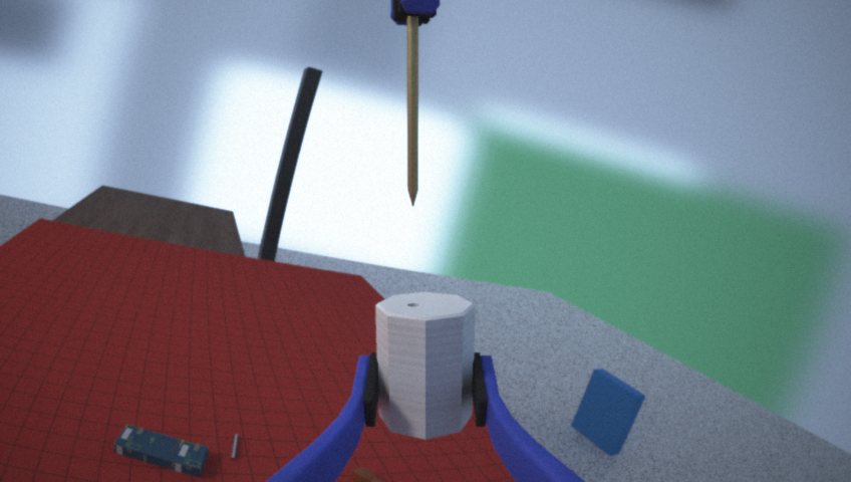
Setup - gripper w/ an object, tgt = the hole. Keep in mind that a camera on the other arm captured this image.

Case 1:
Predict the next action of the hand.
It's lined up and straight, so guide it straight in.
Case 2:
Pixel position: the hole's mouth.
(413, 305)
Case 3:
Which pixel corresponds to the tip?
(413, 206)
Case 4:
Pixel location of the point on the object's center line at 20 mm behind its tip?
(412, 125)
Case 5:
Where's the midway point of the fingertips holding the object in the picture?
(414, 18)
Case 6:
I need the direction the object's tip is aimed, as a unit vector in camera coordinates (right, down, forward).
[0.00, 0.99, 0.14]
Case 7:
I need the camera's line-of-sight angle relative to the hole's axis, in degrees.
74
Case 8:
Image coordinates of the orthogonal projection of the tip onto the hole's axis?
(412, 206)
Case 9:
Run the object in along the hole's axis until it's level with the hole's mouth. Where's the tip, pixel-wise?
(413, 305)
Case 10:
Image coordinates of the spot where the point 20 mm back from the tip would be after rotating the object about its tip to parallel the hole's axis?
(412, 125)
